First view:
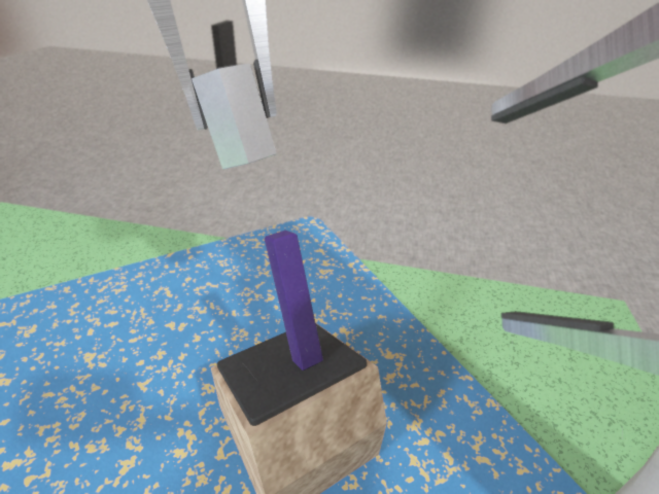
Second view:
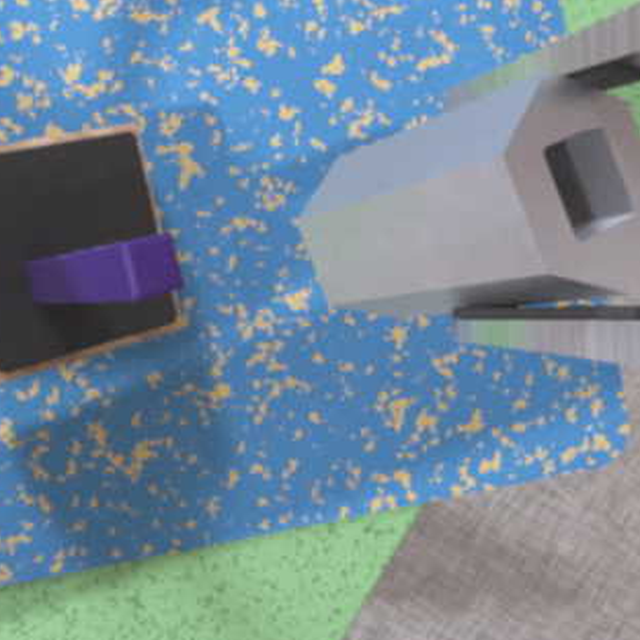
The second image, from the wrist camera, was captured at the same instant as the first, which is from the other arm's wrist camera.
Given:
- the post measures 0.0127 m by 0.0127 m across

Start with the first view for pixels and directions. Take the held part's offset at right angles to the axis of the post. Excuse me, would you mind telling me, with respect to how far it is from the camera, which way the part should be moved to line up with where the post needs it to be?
Nearer the camera

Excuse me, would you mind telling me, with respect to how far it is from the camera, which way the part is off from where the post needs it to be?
Too far from the camera

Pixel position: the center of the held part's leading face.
(250, 160)

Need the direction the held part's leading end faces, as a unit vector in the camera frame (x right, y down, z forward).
[0.25, 0.91, 0.33]

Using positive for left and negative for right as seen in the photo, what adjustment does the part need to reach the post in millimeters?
-5.9 mm

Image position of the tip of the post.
(279, 234)

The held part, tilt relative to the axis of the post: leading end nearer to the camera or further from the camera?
Further

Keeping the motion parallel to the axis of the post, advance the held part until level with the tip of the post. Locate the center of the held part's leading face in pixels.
(265, 226)

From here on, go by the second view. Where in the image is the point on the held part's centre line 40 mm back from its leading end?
(572, 186)

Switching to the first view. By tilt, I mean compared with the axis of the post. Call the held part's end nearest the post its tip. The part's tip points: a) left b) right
b

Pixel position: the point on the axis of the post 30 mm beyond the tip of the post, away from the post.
(266, 171)

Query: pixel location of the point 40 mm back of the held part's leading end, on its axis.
(224, 78)

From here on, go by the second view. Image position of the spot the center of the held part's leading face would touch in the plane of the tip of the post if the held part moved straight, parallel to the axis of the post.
(255, 252)

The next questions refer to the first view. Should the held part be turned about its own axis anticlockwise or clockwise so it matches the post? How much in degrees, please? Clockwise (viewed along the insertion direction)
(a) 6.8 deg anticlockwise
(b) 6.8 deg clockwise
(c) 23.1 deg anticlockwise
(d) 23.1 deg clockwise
b

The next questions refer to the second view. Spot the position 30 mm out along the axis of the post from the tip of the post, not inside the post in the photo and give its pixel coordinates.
(232, 256)

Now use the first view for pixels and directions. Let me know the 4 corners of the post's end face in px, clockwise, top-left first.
(265, 235), (285, 229), (294, 232), (274, 239)

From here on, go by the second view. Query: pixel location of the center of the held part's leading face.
(366, 239)

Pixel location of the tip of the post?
(155, 265)
